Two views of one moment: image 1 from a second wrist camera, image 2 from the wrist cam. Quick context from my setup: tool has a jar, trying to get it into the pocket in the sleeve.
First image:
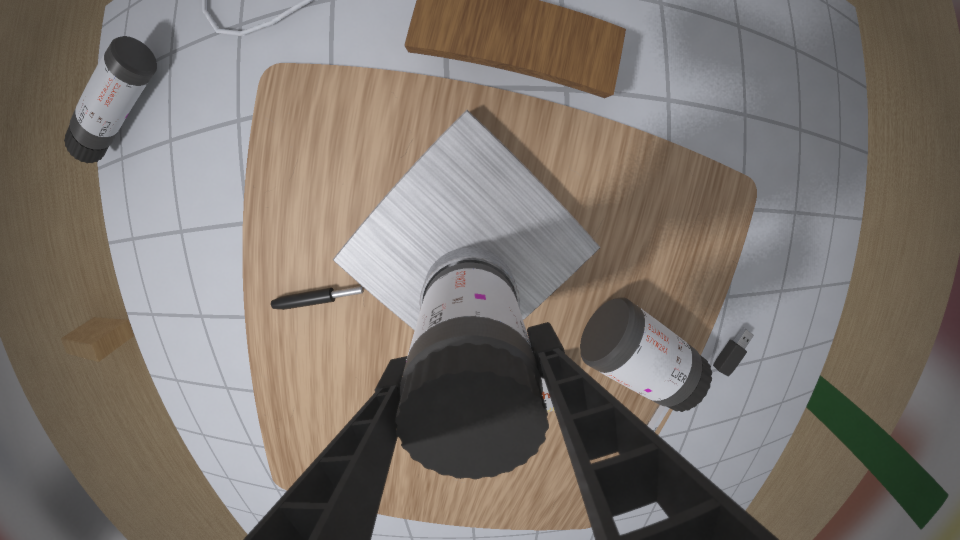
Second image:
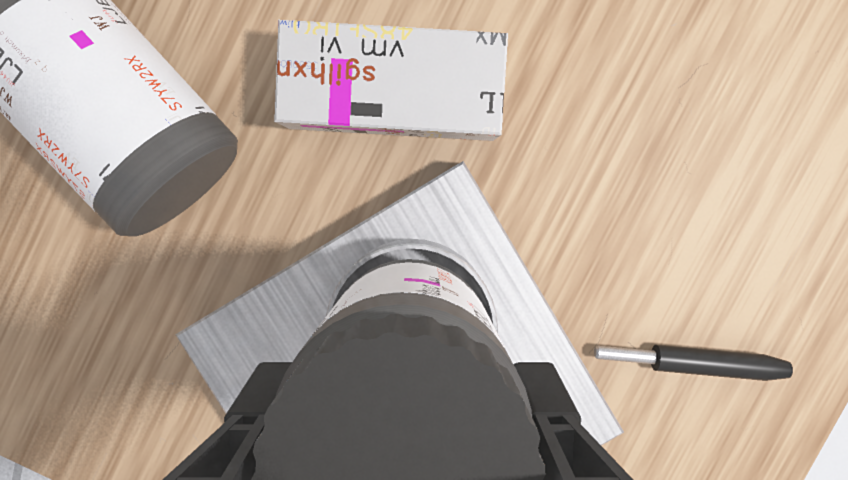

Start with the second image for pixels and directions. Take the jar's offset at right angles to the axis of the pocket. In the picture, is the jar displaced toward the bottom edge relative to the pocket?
Yes
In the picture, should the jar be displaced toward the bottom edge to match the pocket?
No
